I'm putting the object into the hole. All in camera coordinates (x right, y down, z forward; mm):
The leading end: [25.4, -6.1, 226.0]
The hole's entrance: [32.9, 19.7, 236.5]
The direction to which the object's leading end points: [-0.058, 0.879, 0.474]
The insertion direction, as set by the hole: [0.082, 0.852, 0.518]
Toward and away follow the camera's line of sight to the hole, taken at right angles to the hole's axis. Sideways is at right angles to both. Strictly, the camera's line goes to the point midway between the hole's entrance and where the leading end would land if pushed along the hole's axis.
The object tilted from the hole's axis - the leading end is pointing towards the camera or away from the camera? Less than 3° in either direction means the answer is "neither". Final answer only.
Towards
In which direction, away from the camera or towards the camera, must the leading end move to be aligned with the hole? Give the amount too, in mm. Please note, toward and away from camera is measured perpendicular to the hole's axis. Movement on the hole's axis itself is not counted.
4 mm towards
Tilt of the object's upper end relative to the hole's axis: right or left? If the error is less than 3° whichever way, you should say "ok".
Right
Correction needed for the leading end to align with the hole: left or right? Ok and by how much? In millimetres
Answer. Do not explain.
6 mm right
